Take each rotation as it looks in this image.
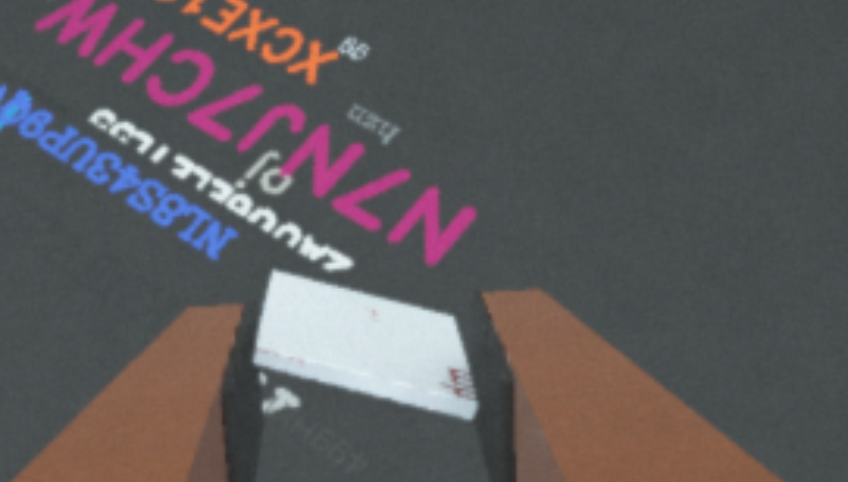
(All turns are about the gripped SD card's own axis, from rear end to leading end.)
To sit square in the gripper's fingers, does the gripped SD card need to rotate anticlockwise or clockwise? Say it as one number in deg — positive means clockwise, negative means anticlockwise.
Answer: -18
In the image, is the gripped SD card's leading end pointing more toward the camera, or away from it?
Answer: away
